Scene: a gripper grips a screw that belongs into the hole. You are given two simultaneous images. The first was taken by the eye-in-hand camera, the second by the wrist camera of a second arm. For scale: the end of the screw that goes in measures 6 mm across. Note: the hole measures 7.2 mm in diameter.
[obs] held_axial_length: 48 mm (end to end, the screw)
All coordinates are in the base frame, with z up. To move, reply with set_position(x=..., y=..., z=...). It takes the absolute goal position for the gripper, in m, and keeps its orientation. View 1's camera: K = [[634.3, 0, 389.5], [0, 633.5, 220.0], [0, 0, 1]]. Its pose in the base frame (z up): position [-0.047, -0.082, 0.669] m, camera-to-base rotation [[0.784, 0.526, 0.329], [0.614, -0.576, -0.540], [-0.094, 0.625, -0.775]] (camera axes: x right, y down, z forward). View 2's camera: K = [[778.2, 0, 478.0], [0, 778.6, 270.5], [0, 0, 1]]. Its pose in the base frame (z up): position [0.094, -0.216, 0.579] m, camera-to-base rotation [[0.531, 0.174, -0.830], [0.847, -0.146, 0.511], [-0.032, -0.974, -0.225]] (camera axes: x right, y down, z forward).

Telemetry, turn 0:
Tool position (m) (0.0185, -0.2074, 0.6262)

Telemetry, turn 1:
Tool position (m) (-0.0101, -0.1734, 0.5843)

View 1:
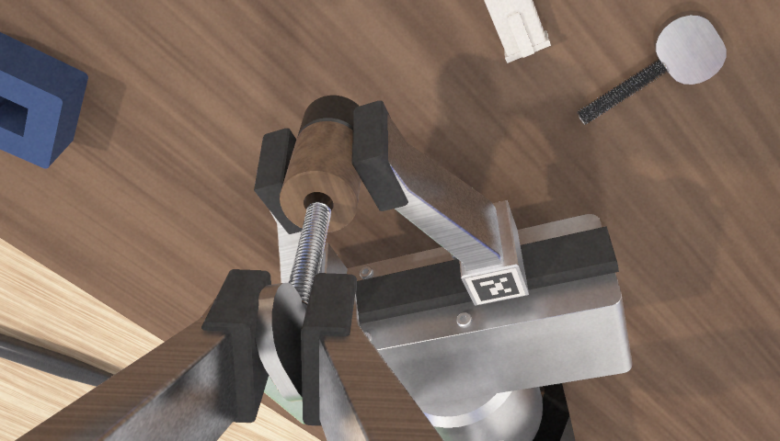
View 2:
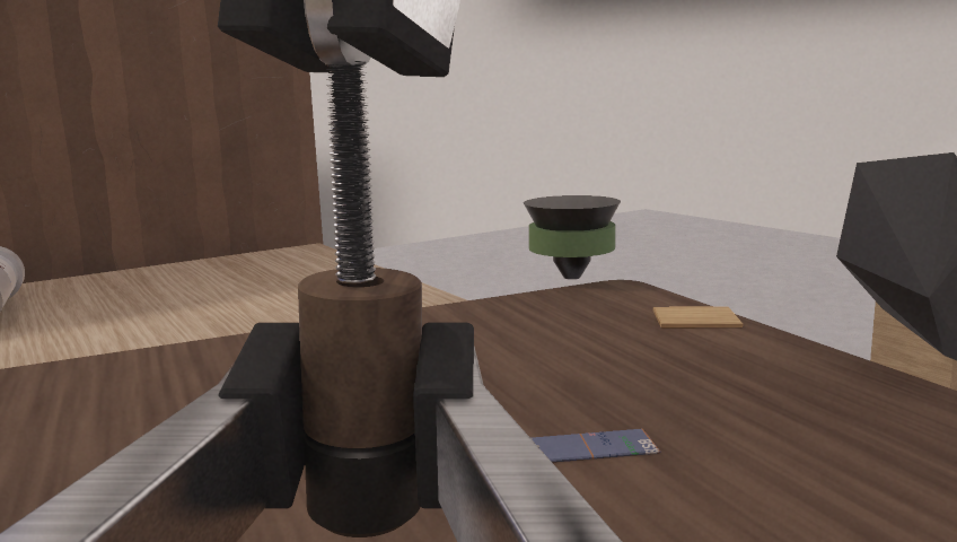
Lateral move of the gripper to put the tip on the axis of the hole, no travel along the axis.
set_position(x=-0.0112, y=-0.1723, z=0.5843)
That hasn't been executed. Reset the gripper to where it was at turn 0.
set_position(x=0.0185, y=-0.2074, z=0.6262)
